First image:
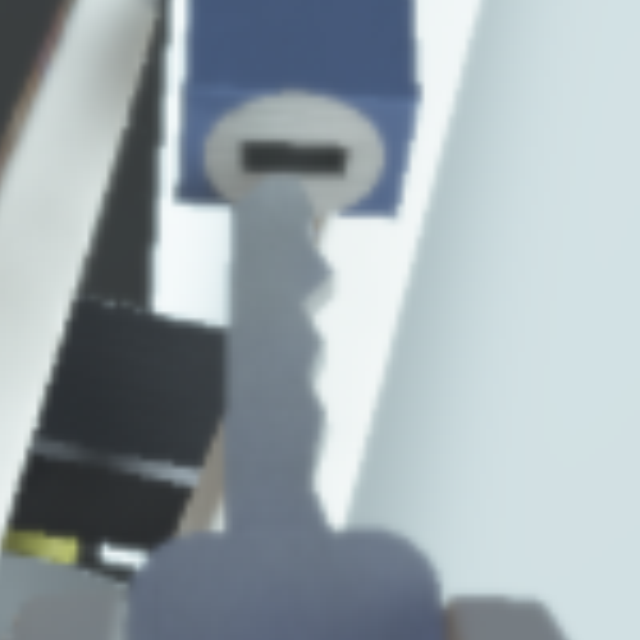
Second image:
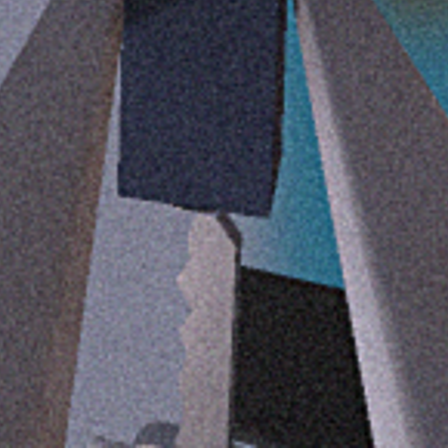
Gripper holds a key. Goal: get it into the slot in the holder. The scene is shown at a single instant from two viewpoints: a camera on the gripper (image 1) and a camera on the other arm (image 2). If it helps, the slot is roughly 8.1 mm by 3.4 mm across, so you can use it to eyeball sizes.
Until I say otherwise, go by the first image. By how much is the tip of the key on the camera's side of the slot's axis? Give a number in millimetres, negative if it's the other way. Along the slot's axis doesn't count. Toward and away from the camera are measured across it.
1.0
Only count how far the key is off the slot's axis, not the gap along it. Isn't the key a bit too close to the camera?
Yes
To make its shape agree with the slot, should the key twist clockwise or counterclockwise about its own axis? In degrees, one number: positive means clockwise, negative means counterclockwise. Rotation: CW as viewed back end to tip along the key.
8
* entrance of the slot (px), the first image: (293, 158)
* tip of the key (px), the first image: (282, 190)
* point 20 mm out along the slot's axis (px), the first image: (294, 372)
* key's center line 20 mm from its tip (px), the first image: (284, 417)
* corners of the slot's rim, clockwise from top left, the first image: (241, 138), (350, 145), (345, 177), (238, 170)
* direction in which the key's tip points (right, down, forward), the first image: [0.01, -0.69, 0.72]
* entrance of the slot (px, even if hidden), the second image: (203, 178)
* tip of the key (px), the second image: (210, 209)
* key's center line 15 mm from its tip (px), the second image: (205, 330)
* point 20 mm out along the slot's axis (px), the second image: (197, 340)
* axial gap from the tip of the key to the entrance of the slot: 4.2 mm
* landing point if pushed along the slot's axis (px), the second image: (211, 175)
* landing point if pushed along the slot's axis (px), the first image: (283, 148)
